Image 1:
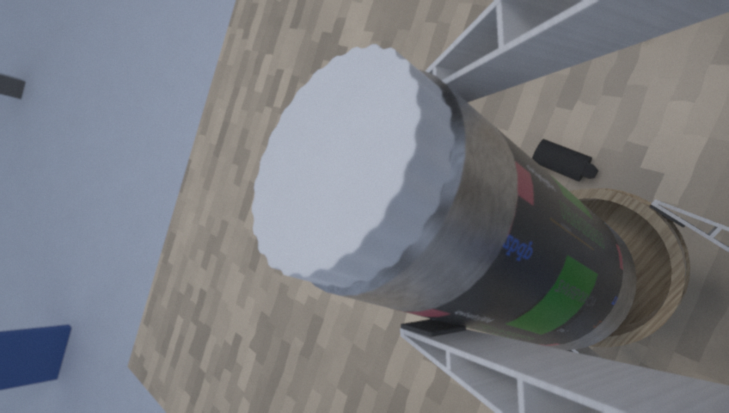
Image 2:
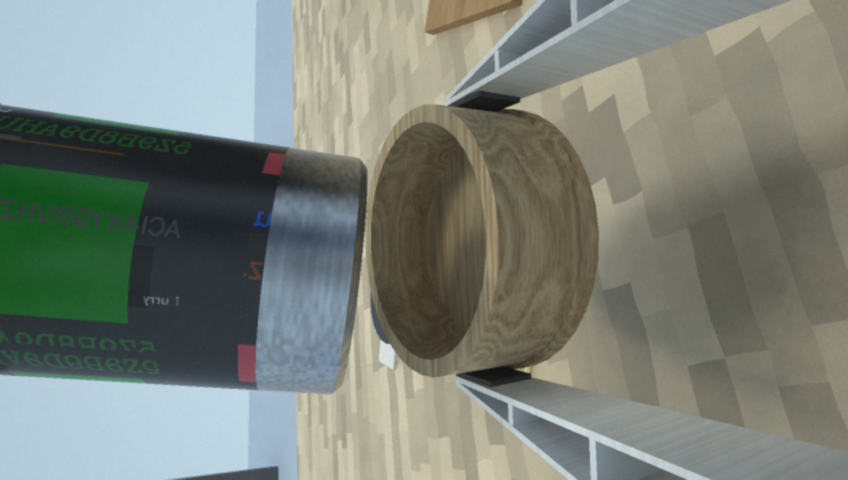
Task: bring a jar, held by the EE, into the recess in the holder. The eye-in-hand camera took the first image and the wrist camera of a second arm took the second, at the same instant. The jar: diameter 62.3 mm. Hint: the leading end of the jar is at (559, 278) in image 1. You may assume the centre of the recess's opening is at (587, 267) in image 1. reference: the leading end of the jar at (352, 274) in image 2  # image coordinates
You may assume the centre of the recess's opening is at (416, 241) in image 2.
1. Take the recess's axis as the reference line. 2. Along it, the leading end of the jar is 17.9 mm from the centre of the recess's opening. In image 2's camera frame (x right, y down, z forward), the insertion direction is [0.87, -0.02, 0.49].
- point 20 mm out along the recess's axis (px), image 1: (578, 271)
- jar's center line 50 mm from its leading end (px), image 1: (506, 251)
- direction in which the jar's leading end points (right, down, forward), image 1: [0.69, 0.32, 0.65]
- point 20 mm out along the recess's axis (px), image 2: (349, 242)
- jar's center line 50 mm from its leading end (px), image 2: (152, 253)
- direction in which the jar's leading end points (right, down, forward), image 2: [0.97, 0.12, 0.19]
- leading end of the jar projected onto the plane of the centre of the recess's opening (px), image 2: (411, 271)
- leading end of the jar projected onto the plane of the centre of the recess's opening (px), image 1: (568, 274)
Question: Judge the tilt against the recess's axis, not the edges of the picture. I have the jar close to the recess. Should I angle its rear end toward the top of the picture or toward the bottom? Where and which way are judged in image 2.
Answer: Bottom
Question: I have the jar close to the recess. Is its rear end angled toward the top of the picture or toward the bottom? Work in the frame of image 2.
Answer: Top
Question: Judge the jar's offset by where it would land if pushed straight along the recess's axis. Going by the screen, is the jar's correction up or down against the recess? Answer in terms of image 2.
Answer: The correction is up on the screen.
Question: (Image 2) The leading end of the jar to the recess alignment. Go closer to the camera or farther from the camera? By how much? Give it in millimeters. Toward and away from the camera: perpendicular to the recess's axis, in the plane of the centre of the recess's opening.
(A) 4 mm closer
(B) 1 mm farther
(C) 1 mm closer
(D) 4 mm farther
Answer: A
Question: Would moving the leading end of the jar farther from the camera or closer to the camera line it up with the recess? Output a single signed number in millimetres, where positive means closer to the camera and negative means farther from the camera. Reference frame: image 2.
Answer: 4
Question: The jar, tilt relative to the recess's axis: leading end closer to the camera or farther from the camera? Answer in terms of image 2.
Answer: closer
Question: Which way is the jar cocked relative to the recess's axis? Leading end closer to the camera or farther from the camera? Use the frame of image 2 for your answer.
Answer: closer
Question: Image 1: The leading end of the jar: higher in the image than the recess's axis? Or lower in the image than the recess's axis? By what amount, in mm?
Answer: lower, 4 mm
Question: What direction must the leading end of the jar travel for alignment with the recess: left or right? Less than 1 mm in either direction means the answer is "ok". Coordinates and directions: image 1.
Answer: right
